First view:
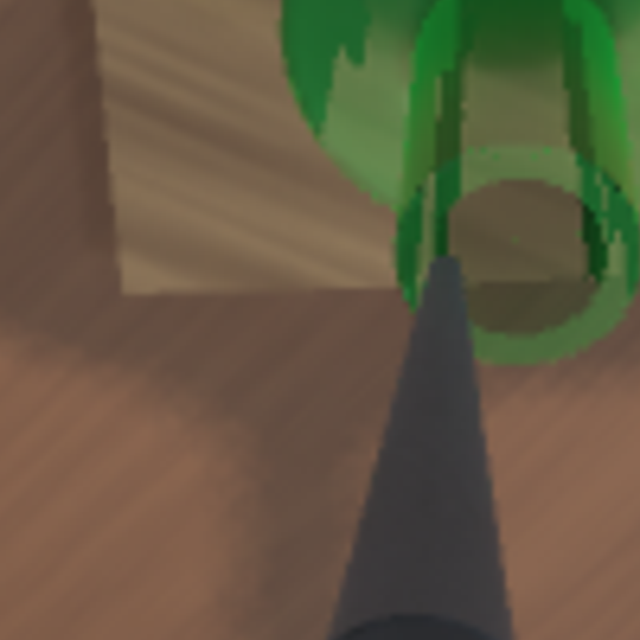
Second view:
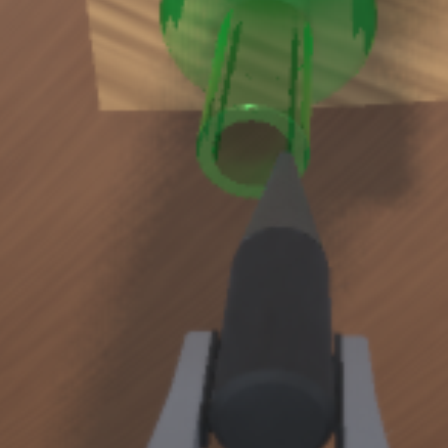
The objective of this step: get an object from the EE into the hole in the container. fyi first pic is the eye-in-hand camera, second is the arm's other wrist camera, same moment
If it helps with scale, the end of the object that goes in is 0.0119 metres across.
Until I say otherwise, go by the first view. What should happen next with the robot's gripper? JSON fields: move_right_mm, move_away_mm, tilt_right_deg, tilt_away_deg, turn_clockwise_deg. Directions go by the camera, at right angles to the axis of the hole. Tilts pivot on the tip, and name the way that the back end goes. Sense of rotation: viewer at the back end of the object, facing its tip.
{"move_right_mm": 5.4, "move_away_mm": -0.2, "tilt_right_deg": 1, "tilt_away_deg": -12, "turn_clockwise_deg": 0}
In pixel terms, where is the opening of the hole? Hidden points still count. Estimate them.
(519, 258)
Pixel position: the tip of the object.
(445, 267)
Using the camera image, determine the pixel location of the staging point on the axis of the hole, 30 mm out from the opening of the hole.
(522, 446)
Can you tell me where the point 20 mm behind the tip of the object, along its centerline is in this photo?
(434, 438)
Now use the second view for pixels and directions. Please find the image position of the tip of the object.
(285, 157)
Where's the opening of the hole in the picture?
(252, 153)
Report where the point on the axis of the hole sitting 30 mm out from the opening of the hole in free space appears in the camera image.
(240, 259)
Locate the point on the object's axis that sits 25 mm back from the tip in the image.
(283, 214)
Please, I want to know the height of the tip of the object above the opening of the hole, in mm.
1 mm
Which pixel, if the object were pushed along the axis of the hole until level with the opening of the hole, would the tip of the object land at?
(286, 153)
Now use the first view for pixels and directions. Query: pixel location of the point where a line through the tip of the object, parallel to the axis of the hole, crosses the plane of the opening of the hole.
(445, 259)
